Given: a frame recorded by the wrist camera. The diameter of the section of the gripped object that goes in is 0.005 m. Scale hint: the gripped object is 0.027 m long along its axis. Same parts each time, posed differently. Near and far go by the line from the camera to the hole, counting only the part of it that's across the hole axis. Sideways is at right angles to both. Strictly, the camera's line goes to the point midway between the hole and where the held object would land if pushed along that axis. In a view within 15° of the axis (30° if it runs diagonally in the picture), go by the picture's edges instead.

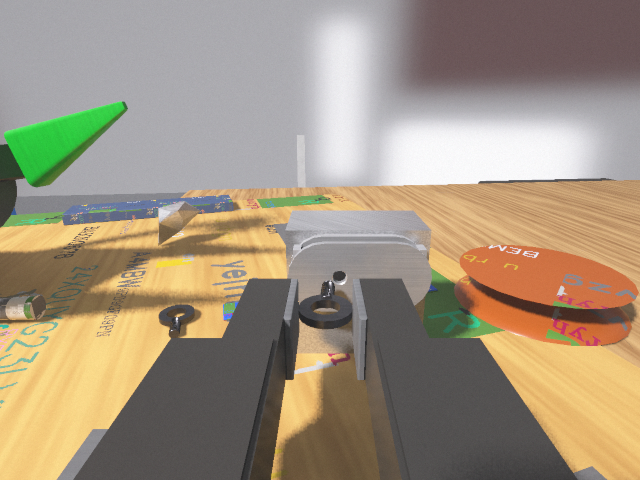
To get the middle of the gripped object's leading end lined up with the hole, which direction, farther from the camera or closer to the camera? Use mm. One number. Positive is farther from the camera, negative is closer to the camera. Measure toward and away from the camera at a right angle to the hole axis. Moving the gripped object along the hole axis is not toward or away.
-1.3
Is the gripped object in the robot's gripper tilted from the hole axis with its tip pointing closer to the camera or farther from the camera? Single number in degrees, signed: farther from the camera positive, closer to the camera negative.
0
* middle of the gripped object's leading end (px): [328, 286]
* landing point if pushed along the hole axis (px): [328, 281]
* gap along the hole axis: 4.1 mm

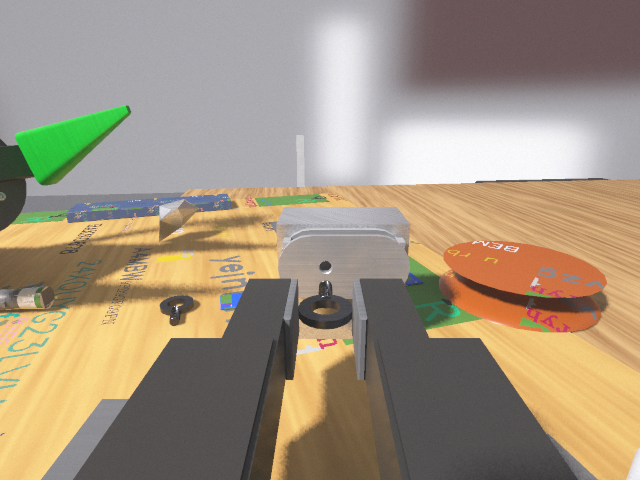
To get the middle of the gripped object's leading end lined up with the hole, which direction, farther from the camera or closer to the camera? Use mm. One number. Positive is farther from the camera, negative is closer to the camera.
0.0
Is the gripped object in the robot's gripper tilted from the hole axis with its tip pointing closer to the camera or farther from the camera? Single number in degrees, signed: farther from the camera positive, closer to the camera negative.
0
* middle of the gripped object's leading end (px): [325, 285]
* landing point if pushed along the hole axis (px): [325, 267]
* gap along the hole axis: 17.6 mm

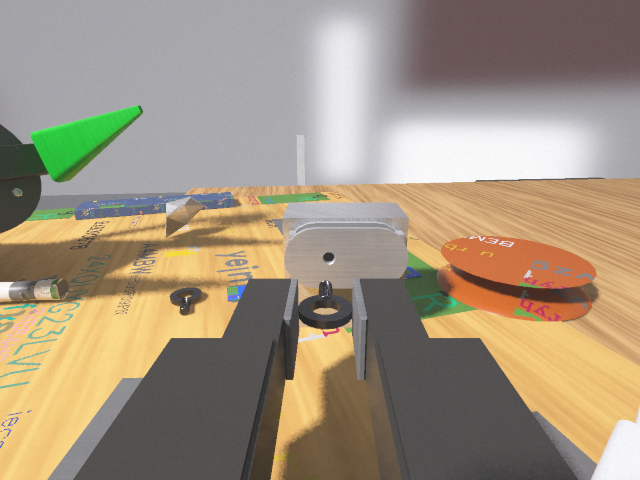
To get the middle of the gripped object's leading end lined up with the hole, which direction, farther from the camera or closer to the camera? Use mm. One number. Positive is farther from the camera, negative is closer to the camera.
-0.1
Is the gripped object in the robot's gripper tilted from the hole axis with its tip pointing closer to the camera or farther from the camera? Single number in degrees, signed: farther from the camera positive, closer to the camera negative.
0
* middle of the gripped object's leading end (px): [325, 285]
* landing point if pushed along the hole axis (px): [325, 258]
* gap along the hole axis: 27.5 mm

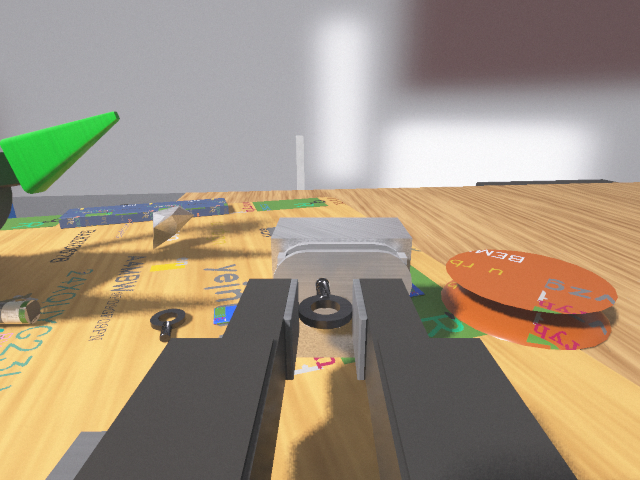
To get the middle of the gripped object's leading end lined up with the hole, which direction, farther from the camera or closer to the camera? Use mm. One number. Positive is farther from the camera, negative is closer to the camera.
+3.0
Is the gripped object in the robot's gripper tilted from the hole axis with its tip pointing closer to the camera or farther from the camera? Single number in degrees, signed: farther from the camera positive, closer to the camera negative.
0
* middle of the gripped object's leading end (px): [322, 286]
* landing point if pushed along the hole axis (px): [322, 277]
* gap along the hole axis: 7.6 mm

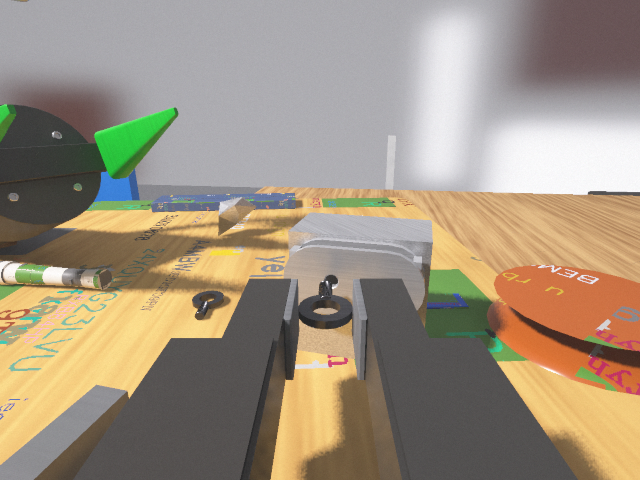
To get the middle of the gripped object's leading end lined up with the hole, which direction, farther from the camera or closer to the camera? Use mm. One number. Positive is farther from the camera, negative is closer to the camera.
+0.5
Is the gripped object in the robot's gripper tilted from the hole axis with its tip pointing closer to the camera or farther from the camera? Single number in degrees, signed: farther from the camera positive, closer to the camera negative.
+7
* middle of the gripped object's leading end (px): [325, 285]
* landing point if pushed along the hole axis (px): [329, 279]
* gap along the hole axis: 6.2 mm

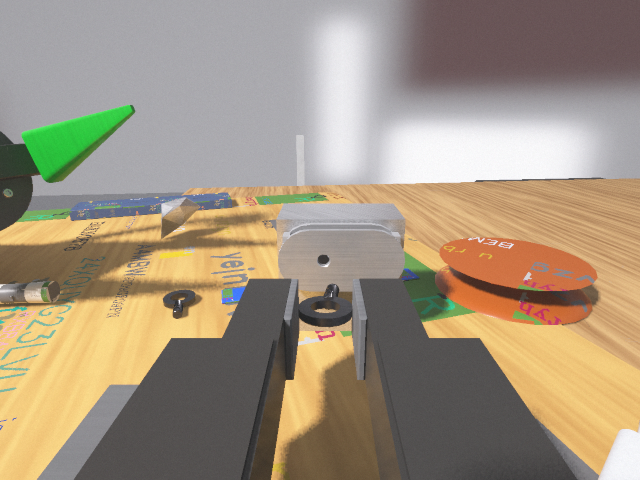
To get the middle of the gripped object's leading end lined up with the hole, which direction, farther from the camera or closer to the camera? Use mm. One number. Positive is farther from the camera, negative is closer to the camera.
-1.9
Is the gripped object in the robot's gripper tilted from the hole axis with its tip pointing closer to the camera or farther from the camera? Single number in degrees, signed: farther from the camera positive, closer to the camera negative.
+5
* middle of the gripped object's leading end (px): [332, 289]
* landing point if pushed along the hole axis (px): [331, 264]
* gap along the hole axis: 24.0 mm

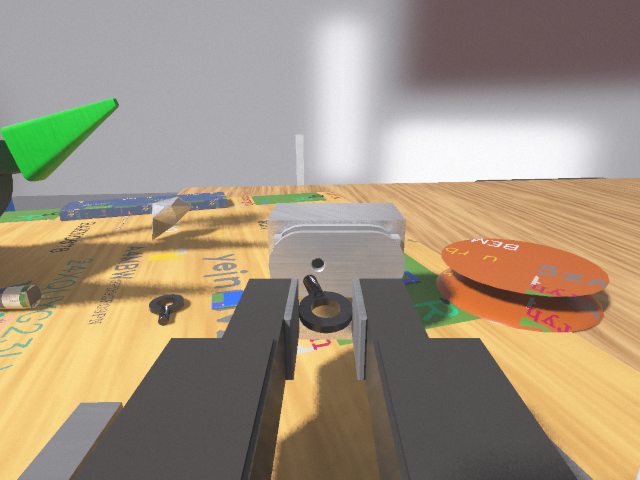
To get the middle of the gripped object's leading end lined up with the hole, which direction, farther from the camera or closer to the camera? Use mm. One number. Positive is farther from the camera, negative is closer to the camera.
-0.5
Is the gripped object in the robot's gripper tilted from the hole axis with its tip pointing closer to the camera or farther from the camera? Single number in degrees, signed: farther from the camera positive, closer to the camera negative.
-9
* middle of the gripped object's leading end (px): [309, 279]
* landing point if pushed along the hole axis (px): [310, 265]
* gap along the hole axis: 13.6 mm

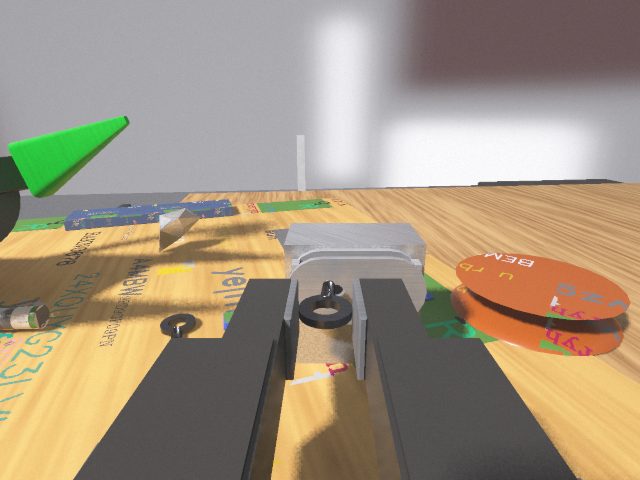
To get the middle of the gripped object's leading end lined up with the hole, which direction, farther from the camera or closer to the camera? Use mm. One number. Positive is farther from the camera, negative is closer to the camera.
+5.4
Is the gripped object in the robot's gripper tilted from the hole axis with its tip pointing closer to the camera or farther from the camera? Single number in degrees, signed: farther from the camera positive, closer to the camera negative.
0
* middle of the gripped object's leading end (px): [328, 285]
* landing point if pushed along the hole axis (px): [328, 279]
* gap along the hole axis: 5.9 mm
